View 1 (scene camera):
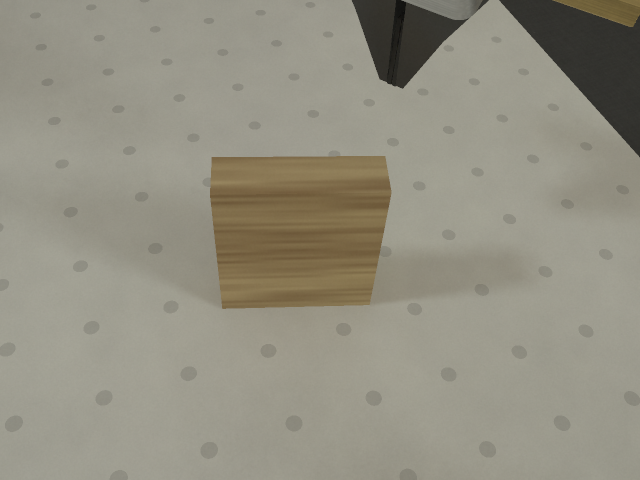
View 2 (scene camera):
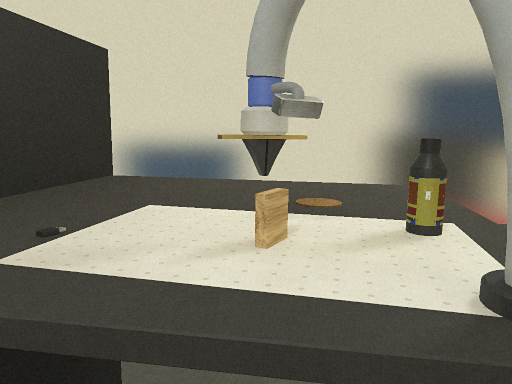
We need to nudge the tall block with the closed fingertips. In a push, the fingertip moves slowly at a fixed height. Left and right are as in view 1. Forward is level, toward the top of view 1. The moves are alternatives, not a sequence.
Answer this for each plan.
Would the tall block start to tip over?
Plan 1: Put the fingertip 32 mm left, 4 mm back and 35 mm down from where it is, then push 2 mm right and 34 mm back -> Yes
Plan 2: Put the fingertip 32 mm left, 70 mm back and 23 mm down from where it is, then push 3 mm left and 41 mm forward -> Yes
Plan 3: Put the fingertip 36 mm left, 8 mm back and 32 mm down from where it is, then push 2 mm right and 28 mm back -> Yes
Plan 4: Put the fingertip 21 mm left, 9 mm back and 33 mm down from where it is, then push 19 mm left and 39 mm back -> Yes
